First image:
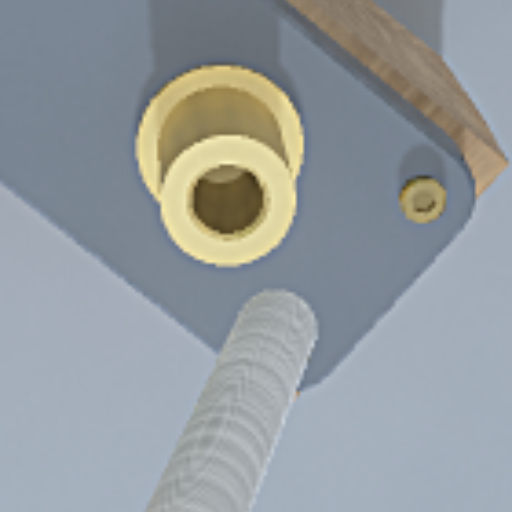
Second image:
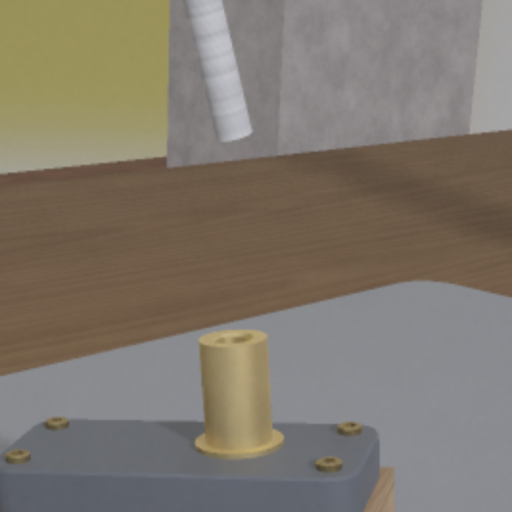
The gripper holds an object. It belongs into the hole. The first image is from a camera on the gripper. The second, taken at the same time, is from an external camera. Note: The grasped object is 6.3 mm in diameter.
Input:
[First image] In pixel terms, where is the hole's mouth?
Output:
x=228, y=200
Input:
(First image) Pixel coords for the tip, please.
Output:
x=276, y=328
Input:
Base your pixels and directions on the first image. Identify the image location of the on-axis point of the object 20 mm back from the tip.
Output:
x=238, y=417
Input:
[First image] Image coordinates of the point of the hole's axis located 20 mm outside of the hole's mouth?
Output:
x=237, y=266
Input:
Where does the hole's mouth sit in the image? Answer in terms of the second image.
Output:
x=232, y=337
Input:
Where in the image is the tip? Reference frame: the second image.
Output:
x=234, y=136
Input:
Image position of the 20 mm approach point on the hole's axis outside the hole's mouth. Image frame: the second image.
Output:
x=225, y=225
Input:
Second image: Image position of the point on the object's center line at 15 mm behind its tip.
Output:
x=212, y=45
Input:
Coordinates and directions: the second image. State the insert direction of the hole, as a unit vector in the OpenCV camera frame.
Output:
[0.06, 0.92, 0.39]
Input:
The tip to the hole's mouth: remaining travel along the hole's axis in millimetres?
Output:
34.7 mm
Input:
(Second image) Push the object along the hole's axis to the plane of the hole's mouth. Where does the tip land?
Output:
x=245, y=336
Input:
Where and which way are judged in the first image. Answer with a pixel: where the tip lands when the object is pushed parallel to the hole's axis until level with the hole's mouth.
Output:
x=254, y=204
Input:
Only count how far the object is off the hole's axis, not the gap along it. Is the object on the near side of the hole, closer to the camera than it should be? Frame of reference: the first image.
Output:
No
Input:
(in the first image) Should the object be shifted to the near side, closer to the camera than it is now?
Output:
Yes
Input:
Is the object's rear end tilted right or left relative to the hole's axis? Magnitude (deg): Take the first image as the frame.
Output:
11° left
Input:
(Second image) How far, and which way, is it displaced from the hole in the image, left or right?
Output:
2.3 mm right
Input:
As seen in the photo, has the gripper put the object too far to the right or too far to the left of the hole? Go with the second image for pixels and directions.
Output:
It has put it too far to the right.
